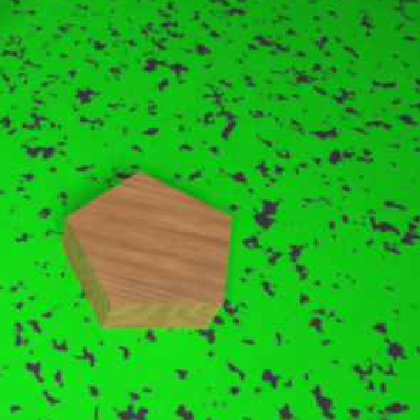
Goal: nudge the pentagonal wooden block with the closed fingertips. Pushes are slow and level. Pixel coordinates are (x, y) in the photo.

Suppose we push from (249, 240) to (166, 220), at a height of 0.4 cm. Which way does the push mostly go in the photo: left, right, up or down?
left

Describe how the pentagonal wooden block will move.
It slides, and turns counterclockwise by about 30° (seen from above).
